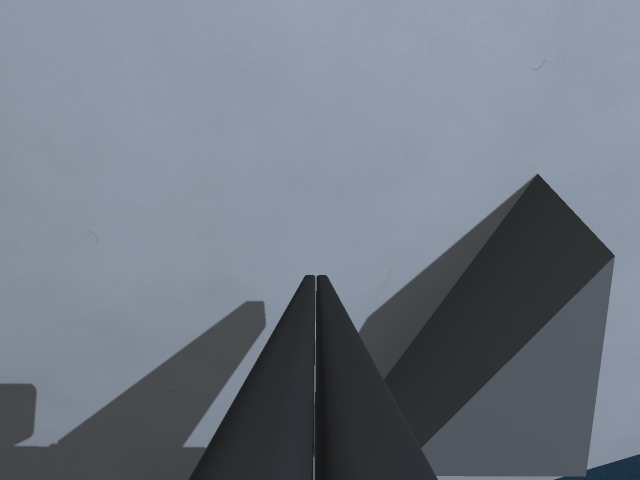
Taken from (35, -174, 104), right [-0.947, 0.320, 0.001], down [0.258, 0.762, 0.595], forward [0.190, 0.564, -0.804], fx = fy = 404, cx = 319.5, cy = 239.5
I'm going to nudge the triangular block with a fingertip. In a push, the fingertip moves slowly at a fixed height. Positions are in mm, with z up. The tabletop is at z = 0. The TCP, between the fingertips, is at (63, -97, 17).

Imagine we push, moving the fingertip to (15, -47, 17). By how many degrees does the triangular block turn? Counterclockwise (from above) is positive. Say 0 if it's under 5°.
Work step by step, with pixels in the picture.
The push goes from (315, 290) to (494, 357).
In the picture, it goes mostly right.
The center of mass is at (496, 374). Projected to the push's height, it's at (495, 370).
The push's line passes above the center of mass.
Pushing right, above the center of mass, turns it clockwise.
Answer: -6
